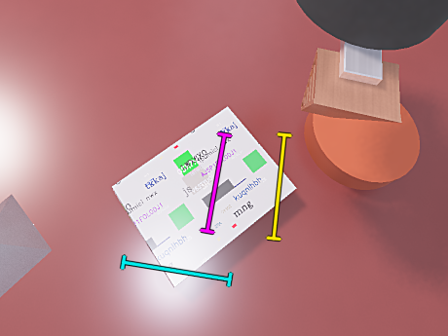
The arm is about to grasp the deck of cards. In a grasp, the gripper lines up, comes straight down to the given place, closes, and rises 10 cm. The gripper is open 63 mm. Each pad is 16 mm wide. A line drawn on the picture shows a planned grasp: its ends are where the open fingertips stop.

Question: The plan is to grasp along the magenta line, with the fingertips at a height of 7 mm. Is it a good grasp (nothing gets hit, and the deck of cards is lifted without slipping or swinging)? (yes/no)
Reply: no
